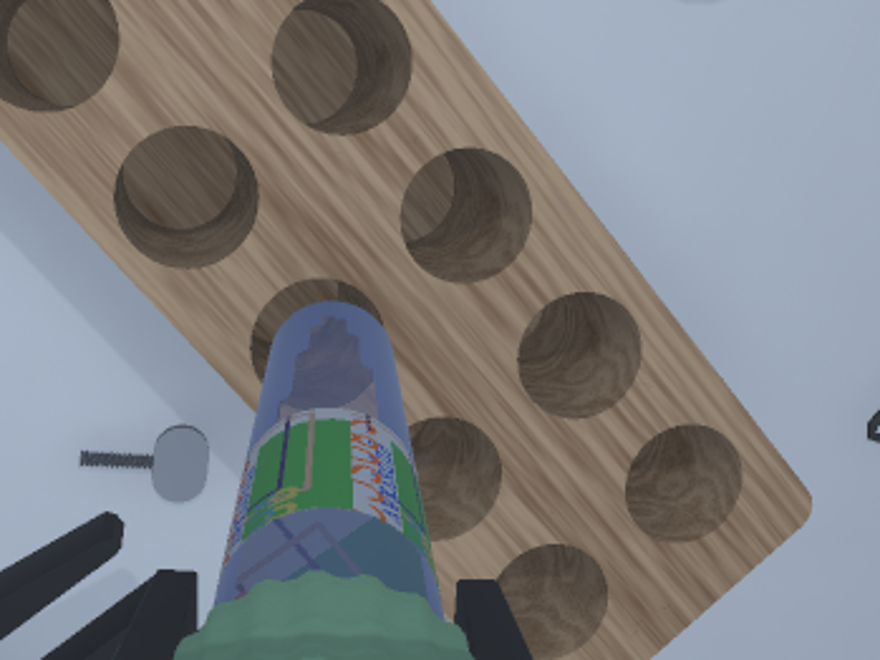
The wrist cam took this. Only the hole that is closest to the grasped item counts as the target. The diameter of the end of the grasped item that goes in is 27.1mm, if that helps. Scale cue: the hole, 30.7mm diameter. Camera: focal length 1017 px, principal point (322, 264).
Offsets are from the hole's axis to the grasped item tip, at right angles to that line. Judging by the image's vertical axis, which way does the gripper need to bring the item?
Up
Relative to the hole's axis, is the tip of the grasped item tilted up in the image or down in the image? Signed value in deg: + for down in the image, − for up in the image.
-1
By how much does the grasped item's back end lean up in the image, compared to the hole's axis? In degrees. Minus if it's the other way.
-1
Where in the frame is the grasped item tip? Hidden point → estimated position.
(331, 360)
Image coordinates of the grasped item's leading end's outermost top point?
(331, 306)
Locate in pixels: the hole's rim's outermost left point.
(250, 348)
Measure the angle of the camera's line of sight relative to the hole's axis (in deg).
17
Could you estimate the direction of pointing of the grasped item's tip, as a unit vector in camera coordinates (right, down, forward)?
[0.01, -0.20, 0.98]
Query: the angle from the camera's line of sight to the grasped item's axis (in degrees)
17
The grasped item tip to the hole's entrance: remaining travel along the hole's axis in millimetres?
5.3 mm
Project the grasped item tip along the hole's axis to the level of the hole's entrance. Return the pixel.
(327, 353)
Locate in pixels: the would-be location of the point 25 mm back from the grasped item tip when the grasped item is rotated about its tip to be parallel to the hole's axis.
(353, 394)
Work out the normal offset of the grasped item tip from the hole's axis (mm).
2.9
